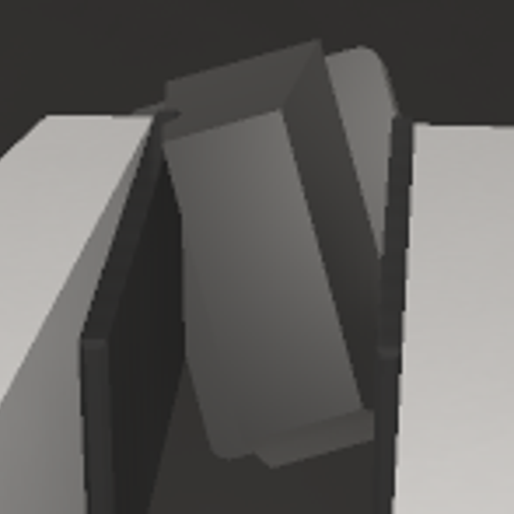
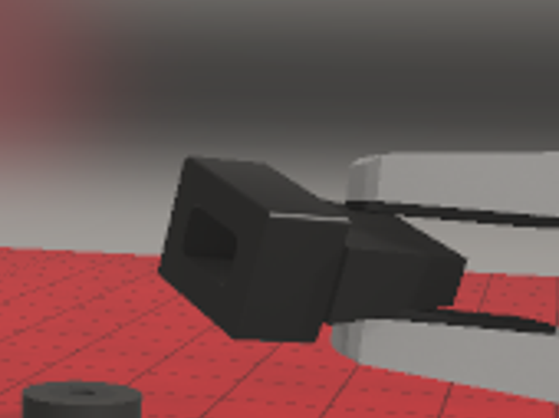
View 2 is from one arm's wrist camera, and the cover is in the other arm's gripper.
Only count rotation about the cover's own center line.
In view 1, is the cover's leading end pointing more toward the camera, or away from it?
Away
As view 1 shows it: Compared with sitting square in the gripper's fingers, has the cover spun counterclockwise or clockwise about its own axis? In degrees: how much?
17.2° counterclockwise
